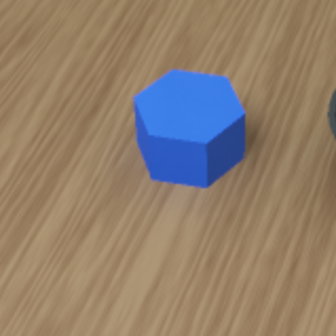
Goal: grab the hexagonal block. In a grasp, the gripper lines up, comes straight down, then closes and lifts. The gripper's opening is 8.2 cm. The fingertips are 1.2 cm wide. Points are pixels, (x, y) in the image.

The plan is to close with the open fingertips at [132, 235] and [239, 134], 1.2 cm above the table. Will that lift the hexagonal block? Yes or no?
No
